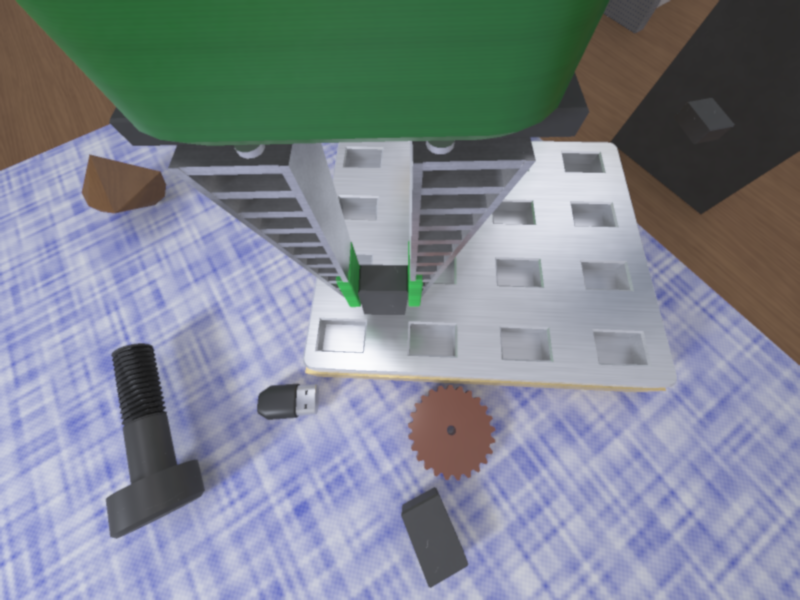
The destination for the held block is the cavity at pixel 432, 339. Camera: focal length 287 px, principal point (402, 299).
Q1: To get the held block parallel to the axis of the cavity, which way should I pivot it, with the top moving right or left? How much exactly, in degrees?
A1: left, 4°
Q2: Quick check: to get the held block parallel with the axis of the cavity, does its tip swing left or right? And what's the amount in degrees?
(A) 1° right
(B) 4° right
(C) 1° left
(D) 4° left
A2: B
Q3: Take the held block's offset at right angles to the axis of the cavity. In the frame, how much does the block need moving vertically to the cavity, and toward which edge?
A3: 19 mm, toward the bottom edge
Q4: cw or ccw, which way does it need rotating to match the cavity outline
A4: cw
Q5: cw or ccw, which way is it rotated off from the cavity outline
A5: ccw
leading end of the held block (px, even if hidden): (384, 303)
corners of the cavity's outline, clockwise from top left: (410, 323), (455, 325), (455, 356), (409, 353)
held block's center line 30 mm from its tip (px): (383, 281)
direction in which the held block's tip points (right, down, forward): [-0.04, 0.34, 0.94]
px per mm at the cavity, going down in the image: 1.8
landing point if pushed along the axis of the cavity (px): (385, 307)
